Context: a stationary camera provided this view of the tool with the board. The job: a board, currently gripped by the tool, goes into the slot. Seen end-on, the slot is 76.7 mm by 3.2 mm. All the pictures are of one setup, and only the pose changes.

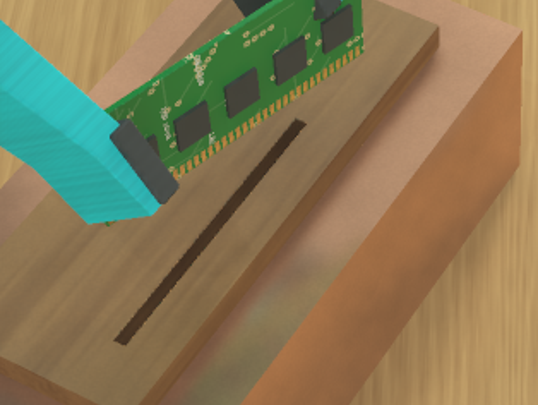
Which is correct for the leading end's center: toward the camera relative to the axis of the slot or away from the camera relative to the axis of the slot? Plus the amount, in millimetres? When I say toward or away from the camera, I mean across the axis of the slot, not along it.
away, 4.4 mm
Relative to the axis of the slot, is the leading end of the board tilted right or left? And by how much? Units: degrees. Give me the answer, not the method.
0 degrees
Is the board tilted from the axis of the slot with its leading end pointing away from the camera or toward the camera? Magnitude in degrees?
away, 3 degrees
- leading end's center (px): (238, 135)
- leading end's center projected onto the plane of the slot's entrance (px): (248, 207)

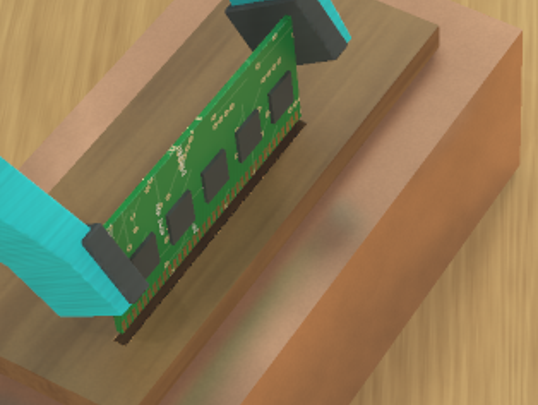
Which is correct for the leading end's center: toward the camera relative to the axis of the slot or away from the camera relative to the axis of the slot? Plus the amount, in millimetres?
0.0 mm
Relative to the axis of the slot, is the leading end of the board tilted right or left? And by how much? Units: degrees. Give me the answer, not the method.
0 degrees
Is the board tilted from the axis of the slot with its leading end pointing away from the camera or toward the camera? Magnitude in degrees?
0 degrees
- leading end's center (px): (213, 219)
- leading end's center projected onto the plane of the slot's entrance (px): (214, 226)

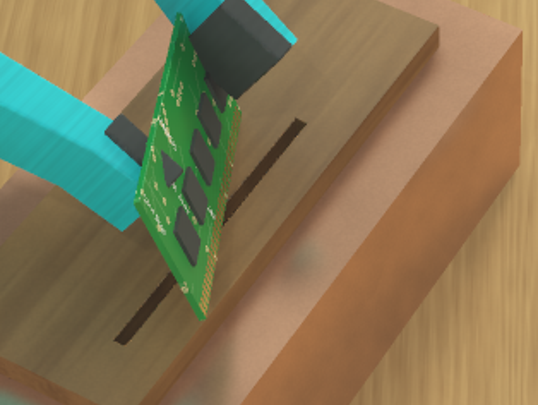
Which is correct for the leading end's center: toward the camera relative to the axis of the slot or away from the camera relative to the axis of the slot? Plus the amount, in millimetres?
toward, 2.0 mm
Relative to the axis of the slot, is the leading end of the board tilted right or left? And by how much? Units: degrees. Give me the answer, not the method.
right, 16 degrees
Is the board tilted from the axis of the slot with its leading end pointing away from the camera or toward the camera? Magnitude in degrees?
toward, 15 degrees
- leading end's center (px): (222, 211)
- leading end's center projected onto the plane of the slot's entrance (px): (225, 231)

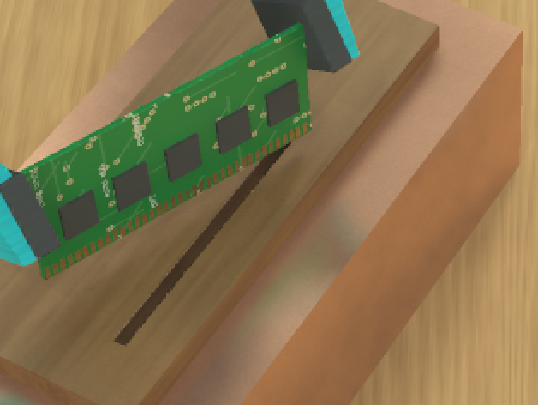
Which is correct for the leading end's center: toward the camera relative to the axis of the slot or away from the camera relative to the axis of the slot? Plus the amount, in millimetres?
away, 5.3 mm
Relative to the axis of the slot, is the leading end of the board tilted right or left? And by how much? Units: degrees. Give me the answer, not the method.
left, 1 degree
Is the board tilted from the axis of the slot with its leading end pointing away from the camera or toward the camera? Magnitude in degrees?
toward, 2 degrees
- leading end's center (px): (181, 201)
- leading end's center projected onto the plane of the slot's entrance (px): (183, 214)

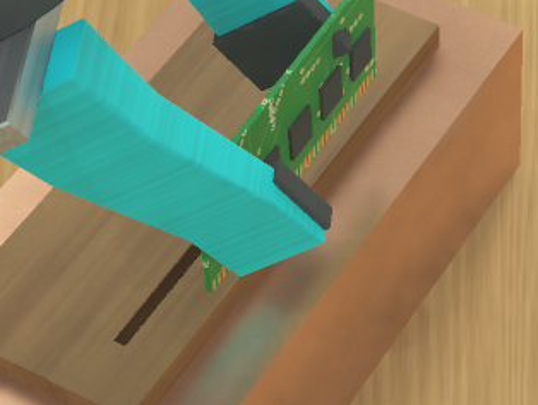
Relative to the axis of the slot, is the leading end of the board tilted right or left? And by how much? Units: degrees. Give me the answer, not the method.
left, 1 degree
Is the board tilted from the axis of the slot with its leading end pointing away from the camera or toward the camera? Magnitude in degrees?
toward, 1 degree
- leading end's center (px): (295, 178)
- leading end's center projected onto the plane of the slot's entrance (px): (299, 218)

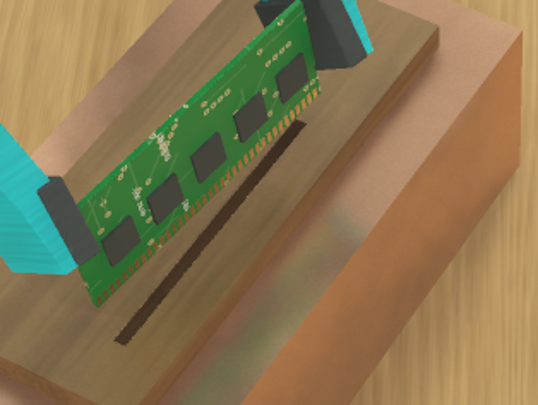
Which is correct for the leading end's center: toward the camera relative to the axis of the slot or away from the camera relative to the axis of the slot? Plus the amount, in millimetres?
away, 0.1 mm
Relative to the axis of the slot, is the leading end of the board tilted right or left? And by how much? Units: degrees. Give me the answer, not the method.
right, 5 degrees
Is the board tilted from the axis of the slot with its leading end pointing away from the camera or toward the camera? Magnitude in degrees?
away, 6 degrees
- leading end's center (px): (211, 195)
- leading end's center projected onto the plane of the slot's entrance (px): (215, 226)

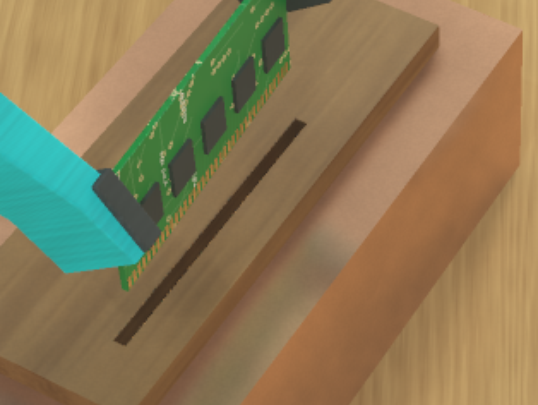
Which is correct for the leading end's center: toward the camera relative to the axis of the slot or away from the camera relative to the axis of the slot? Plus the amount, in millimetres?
toward, 2.8 mm
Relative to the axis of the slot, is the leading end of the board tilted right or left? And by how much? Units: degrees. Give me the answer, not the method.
left, 1 degree
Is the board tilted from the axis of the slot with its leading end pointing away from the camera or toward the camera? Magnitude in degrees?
toward, 1 degree
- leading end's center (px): (210, 173)
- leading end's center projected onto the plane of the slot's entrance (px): (220, 235)

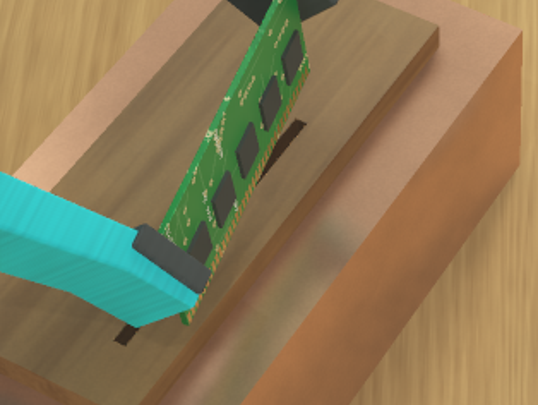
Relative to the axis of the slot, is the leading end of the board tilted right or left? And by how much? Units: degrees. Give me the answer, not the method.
right, 4 degrees
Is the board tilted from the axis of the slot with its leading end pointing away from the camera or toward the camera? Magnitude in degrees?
away, 4 degrees
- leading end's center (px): (249, 192)
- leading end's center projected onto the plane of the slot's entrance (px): (253, 224)
